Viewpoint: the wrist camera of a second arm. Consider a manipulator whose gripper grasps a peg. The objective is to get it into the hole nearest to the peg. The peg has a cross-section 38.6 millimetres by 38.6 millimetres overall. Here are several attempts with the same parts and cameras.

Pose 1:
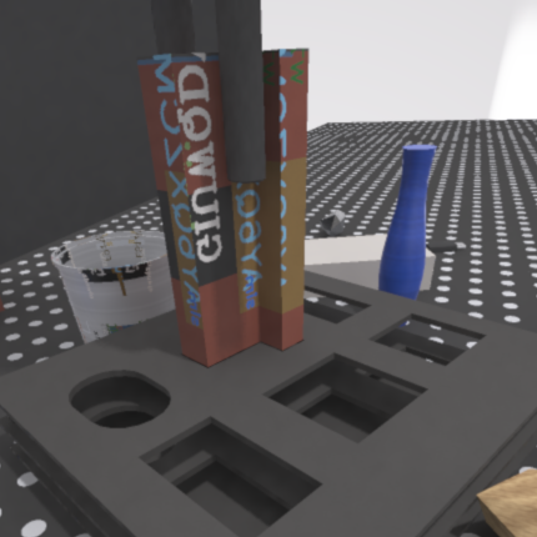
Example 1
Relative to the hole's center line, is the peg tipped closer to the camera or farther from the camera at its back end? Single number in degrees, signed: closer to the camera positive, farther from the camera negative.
0
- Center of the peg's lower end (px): (233, 342)

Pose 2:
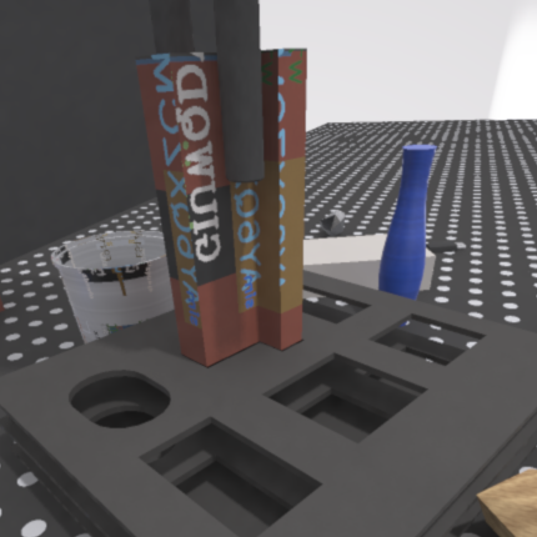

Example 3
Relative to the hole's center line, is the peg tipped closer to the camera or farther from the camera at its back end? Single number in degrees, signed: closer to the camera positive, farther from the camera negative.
0
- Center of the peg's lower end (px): (232, 342)

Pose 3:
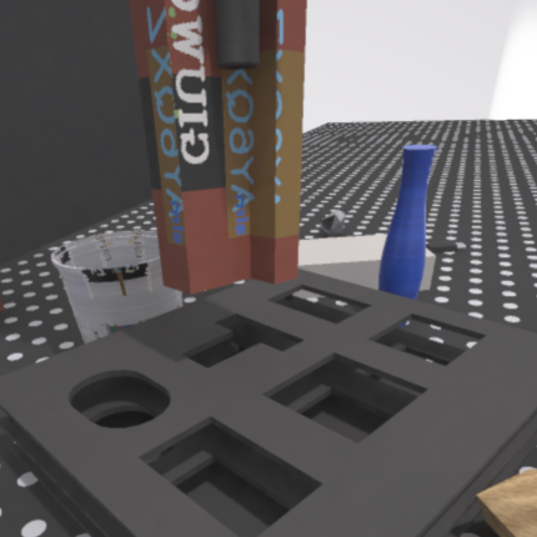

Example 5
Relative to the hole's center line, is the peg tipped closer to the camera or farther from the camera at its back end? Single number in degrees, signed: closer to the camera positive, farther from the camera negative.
-5
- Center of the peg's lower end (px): (220, 278)

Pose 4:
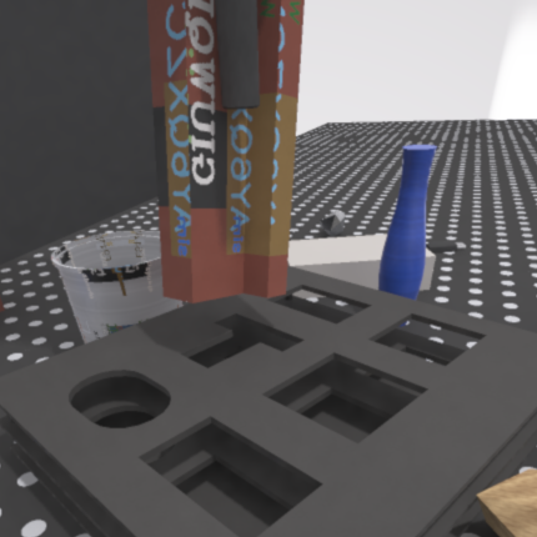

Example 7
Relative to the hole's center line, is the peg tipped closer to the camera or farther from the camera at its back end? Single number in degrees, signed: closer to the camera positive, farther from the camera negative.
-10
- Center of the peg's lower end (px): (215, 293)

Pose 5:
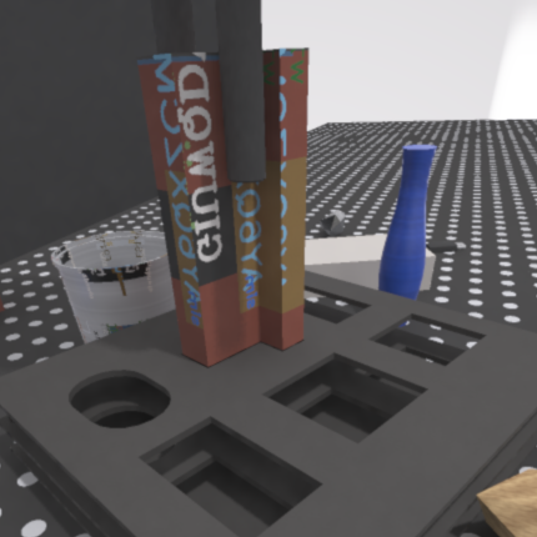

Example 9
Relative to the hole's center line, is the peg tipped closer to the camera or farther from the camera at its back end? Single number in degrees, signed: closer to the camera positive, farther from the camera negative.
0
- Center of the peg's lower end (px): (233, 342)

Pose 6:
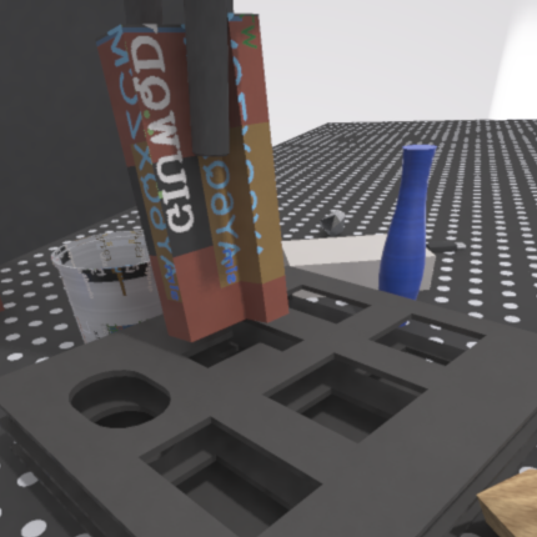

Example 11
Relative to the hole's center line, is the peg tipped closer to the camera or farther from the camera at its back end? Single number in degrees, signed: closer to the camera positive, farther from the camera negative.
-6
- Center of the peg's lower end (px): (219, 321)

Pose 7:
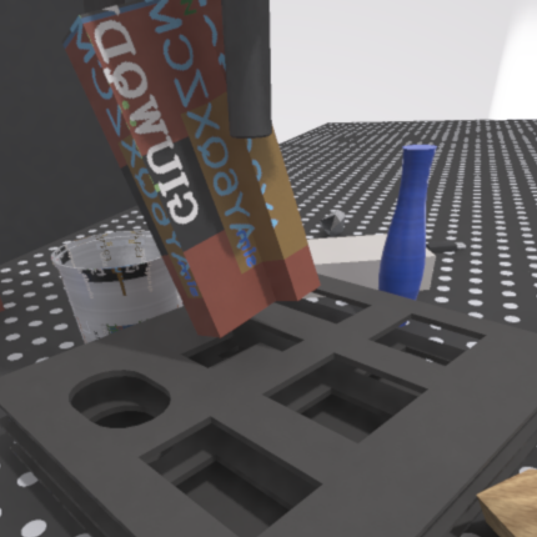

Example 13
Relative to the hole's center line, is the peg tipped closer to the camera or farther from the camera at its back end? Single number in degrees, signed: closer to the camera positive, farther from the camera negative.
-6
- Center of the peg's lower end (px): (248, 310)

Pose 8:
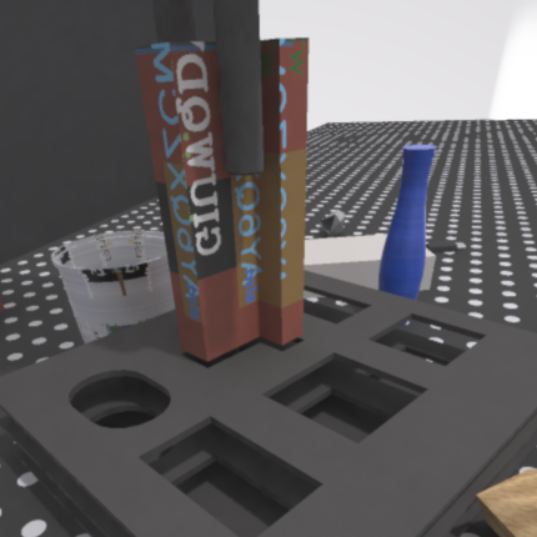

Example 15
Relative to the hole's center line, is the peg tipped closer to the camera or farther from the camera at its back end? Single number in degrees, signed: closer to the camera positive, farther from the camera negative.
0
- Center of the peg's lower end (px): (232, 337)
